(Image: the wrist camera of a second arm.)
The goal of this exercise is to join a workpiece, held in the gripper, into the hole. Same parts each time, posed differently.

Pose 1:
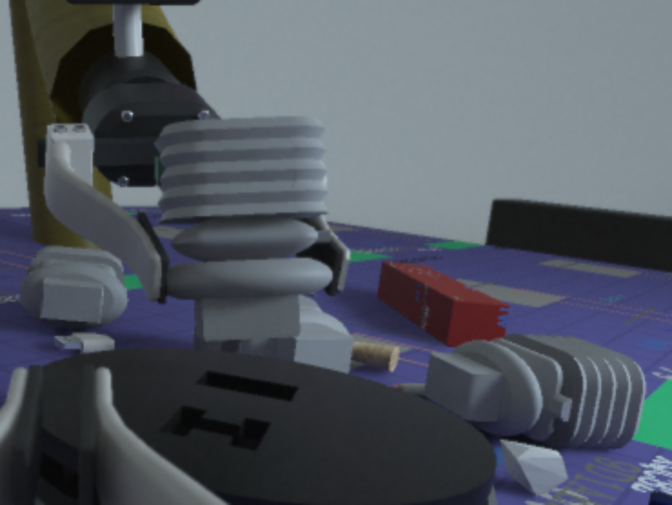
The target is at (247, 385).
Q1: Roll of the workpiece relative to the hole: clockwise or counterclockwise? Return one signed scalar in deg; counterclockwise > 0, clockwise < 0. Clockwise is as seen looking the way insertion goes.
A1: +21
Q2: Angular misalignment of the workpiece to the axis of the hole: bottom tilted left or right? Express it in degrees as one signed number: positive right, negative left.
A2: +9

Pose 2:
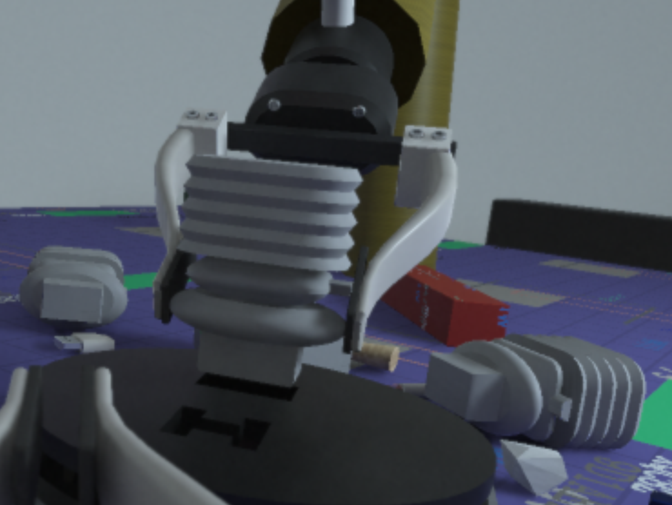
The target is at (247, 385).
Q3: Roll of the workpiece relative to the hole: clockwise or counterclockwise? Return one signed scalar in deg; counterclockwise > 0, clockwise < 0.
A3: 0
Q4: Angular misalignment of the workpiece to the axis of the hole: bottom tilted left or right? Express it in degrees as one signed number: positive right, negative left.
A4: 0

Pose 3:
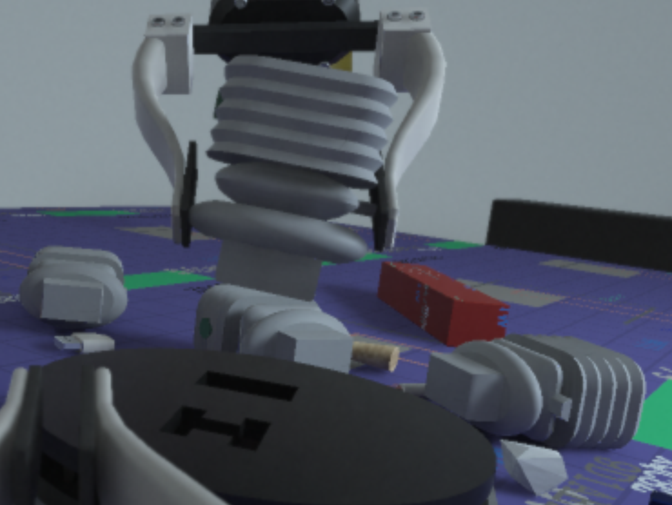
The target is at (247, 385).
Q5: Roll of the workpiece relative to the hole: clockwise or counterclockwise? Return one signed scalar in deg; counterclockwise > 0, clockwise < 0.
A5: +9
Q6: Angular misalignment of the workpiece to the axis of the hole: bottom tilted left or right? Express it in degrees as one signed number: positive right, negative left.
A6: -6

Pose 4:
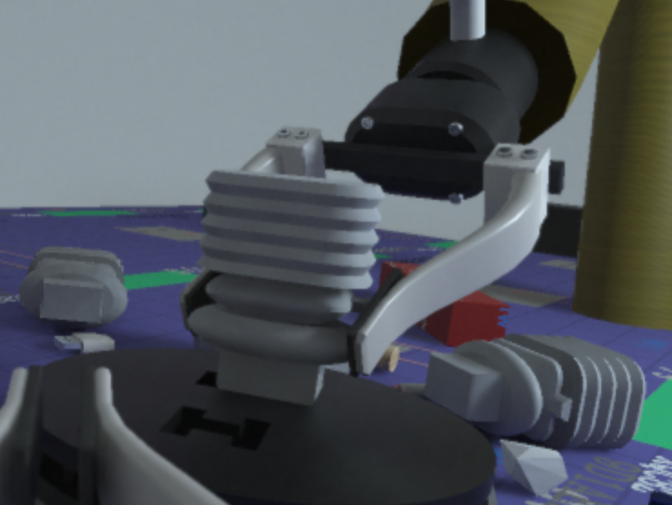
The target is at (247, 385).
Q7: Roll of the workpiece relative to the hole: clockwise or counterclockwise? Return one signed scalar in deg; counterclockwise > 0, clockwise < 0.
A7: -1
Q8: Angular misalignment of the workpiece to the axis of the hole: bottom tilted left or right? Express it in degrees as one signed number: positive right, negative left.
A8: 0

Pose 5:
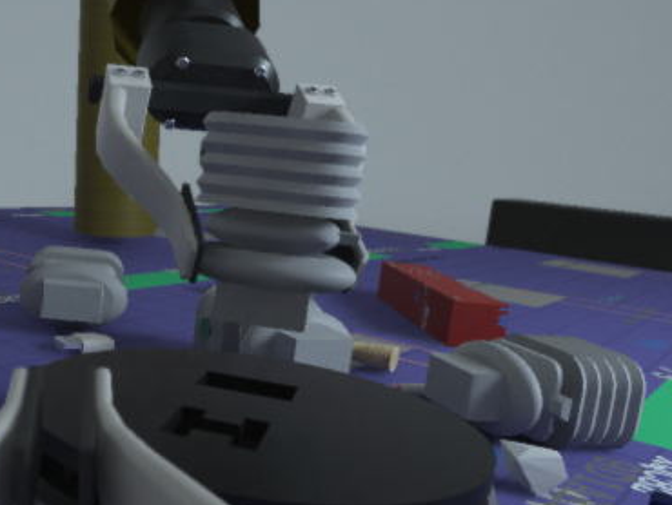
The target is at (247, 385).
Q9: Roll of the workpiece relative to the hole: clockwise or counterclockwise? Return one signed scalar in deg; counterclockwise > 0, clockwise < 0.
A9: +2
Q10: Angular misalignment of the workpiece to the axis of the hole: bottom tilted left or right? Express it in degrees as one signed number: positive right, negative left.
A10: 0

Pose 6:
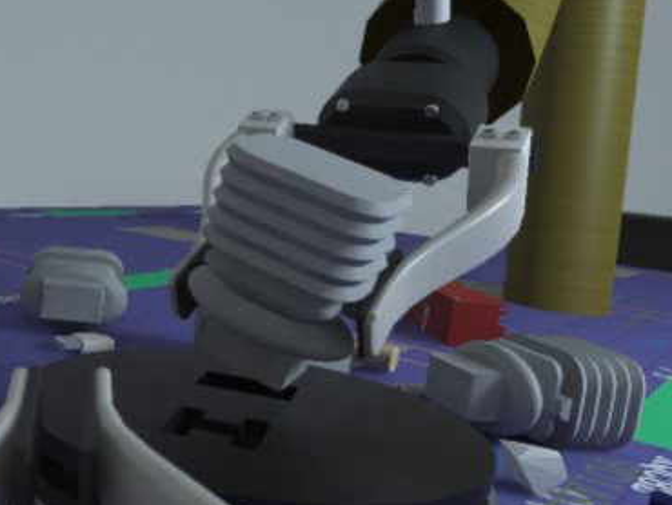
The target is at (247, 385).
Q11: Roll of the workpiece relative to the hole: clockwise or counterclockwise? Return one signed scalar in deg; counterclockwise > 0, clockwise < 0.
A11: -14
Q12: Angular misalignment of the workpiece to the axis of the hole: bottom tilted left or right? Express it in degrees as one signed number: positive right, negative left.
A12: -11

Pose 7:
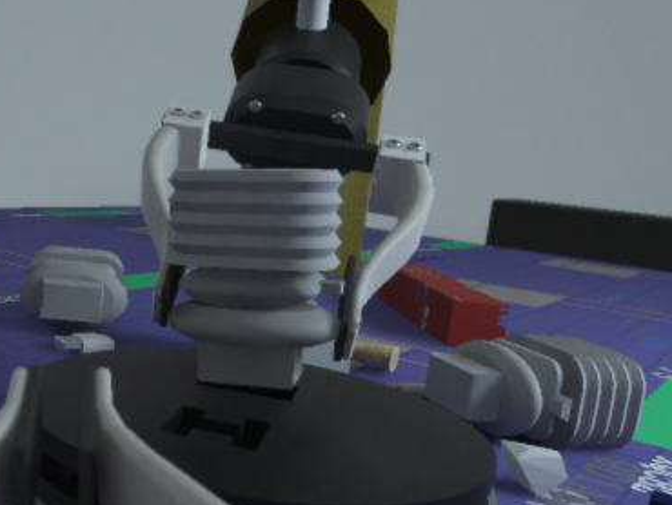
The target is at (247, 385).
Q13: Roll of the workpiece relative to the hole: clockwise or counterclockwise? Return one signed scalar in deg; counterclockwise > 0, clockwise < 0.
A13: -1
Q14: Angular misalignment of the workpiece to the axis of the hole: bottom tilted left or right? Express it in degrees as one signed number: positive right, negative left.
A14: +5

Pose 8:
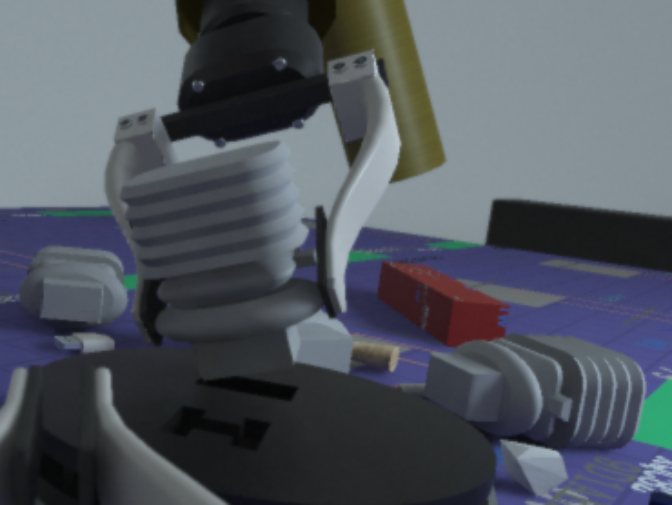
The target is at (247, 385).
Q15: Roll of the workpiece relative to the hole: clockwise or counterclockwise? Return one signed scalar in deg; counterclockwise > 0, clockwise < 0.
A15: 0
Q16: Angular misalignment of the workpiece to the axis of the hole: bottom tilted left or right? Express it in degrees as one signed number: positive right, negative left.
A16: +20
